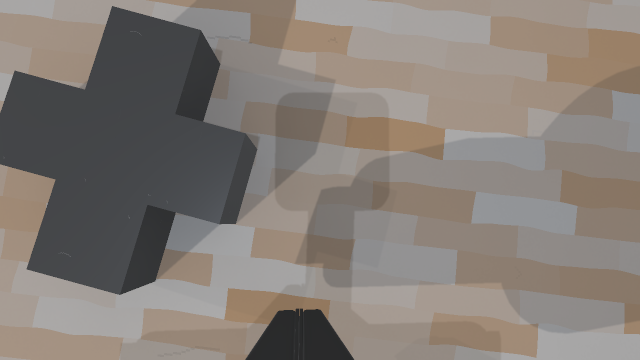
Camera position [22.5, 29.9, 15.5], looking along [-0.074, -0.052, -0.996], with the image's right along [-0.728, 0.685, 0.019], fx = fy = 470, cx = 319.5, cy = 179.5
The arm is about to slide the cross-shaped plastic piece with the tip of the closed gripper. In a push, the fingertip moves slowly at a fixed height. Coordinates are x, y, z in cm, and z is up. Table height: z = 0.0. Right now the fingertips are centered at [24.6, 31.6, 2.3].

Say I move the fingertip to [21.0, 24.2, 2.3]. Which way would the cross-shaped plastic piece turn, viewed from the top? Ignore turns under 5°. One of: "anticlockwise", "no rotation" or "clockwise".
anticlockwise

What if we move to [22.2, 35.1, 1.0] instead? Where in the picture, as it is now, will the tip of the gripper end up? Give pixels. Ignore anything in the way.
[438, 341]

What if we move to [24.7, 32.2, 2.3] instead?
[308, 339]

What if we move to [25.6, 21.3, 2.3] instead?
[26, 75]
